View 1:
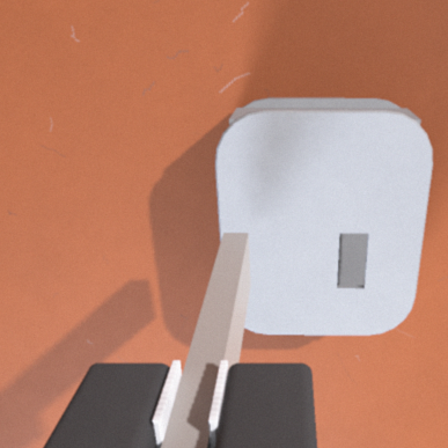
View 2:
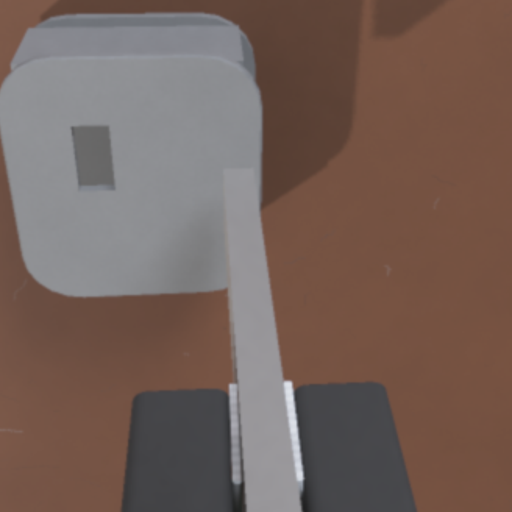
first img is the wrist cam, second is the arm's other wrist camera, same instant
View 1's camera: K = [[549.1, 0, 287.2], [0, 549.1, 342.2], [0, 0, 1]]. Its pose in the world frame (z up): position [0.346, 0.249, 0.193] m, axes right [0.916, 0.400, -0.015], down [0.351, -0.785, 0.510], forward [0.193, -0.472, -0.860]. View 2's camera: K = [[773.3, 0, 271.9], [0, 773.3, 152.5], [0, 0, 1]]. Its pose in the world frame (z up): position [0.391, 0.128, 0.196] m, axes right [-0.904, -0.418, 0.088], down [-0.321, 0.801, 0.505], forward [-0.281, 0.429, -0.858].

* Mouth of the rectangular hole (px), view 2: [93, 159]
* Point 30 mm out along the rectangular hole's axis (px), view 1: [365, 319]

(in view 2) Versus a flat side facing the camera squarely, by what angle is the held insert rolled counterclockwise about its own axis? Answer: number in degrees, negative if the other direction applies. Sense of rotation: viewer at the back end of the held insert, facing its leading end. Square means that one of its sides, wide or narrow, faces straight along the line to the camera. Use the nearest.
-4.6

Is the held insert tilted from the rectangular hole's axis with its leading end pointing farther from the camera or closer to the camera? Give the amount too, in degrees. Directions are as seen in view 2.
2.8 degrees farther

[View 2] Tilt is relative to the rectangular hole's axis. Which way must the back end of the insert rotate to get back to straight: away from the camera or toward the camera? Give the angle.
Away from the camera, 2.8°
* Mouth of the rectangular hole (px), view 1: [352, 261]
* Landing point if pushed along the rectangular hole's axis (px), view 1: [241, 245]

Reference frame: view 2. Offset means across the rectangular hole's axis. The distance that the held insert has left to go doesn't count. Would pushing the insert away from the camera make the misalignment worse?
Yes

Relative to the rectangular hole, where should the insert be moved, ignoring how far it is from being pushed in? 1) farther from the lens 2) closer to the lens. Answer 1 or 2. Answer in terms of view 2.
2
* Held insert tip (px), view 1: [237, 259]
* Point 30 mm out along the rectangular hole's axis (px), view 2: [72, 256]
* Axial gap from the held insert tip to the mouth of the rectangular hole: 9 mm
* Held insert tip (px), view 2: [238, 199]
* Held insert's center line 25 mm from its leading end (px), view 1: [225, 315]

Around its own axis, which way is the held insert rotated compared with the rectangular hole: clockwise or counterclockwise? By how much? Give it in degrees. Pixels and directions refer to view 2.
0.0 degrees

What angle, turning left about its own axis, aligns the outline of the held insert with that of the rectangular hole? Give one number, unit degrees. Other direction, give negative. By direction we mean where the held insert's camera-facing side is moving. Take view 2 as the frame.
0.0
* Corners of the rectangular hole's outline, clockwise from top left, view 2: [71, 126], [109, 125], [115, 190], [79, 191]
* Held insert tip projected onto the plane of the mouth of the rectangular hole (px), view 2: [236, 173]

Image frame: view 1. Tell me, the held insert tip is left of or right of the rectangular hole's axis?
Left

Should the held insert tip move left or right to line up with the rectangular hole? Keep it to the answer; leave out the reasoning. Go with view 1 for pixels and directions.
Right

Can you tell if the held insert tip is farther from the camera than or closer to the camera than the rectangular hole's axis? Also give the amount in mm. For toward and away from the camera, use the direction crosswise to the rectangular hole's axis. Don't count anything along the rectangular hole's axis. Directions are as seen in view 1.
4 mm closer

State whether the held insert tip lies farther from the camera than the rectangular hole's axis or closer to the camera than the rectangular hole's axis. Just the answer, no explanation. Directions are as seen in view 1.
Closer
